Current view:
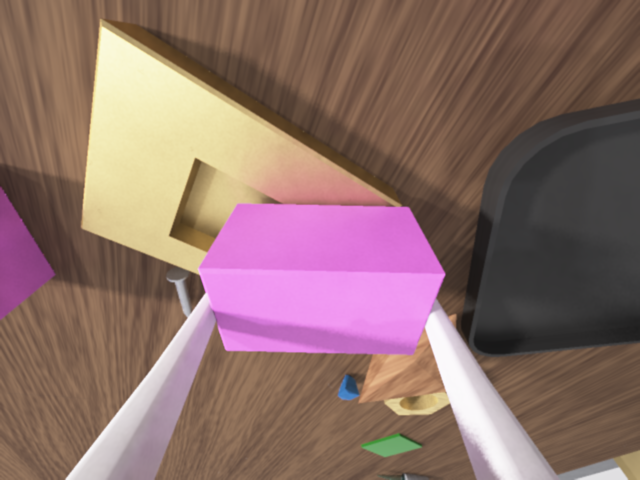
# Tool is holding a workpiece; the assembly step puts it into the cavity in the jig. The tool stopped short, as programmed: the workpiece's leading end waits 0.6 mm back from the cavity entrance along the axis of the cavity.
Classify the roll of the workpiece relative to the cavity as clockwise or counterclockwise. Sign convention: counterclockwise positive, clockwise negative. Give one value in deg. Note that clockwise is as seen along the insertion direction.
31

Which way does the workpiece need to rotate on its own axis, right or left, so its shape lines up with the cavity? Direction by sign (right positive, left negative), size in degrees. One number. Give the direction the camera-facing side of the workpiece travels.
31
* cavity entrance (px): [260, 238]
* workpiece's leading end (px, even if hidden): [322, 243]
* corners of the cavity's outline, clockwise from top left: [195, 157], [352, 240], [306, 294], [168, 236]
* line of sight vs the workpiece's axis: 36°
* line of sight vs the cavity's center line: 38°
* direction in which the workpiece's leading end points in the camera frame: [0.02, -0.57, 0.82]
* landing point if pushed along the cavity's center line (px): [322, 242]
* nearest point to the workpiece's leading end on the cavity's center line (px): [260, 239]
